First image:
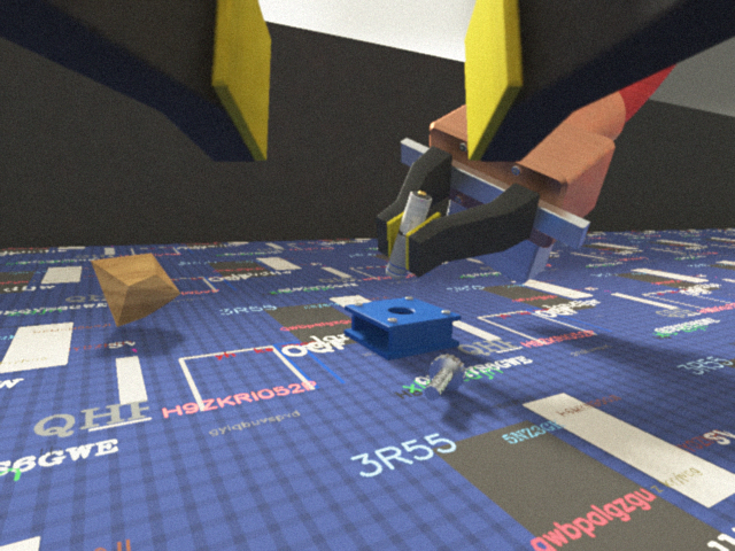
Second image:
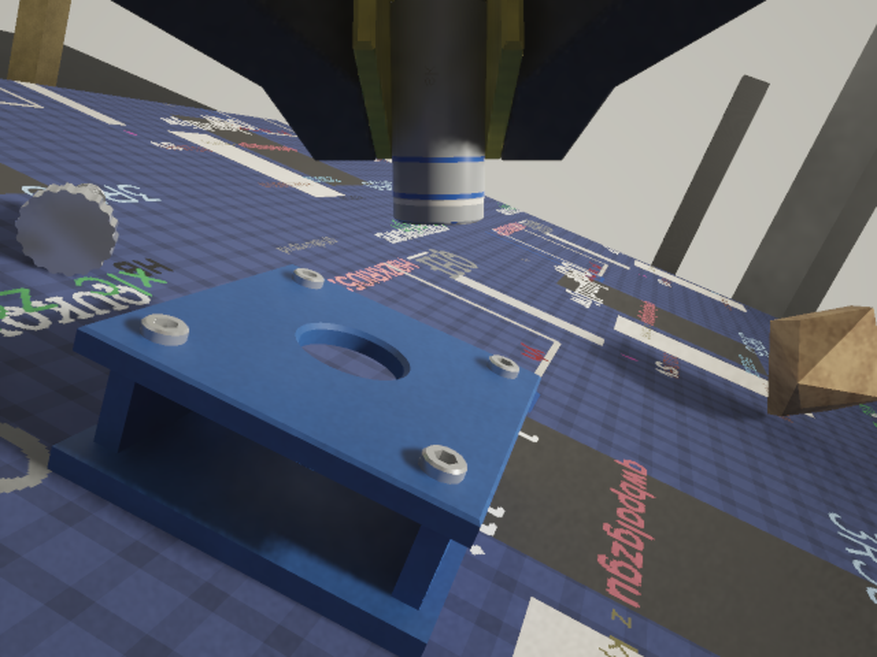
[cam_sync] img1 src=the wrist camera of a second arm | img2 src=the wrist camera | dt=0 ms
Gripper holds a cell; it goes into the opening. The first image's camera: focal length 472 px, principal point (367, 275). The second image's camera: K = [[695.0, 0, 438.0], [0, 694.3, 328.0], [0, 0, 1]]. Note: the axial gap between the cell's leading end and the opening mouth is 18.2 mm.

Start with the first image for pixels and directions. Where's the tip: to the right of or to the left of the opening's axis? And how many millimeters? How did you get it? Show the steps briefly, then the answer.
Tip at (395, 275), opening at (401, 310)
Gap along the axis ≈ 18.2 mm
Pushed straight in, it lands at (393, 309)
Its miss has a component of 8.0 px to the left
Scale that way ≈ 1.94 px/mm
Offset = 8.0 / 1.94 = 4.1 mm
So: 4.1 mm left

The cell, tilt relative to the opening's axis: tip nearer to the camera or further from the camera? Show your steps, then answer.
If it were straight, the cell would be seen about 79° from end-on
It's seen about 64° from end-on
Its top leans 79 - 64 = 15° nearer to the camera, so its tip points further from the camera
So: Further

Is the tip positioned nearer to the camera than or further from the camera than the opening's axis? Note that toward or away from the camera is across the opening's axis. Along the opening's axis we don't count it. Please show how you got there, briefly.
The first image: tip at (395, 275), opening at (401, 310)
The second image: tip at (438, 220), opening at (354, 350)
Let g be the gap along the axis, d the offset away from the first image's camera, and s the offset to the right in the first image
s ≈ -4.2 mm
In the first image it looks 17.9 mm out along the axis: 0.96 g + 0.26 d = 17.9
In the second image it looks 4.2 mm across the axis (right is positive): 0.62 d - 0.78 s = 4.2
Solving: g = 18.2 mm, d = 1.5 mm
So: Further

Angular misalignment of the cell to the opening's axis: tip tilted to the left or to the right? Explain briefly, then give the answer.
Tip at (395, 275)
30 mm back along its center line: (412, 222)
If it were straight, that would be at (398, 216)
The difference has a component of 14.6 px to the right
At about 2.04 px/mm, that's 14.6 / 2.04 = 7.2 mm
Its top leans asin(7.2 / 30) = 14° that way, so its tip points to the left
So: Left
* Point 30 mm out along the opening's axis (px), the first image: (404, 253)
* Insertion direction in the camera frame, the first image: [-0.04, 0.98, 0.20]
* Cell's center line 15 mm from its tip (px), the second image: (438, 83)
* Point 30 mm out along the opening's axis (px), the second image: (440, 107)
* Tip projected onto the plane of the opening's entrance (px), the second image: (387, 357)
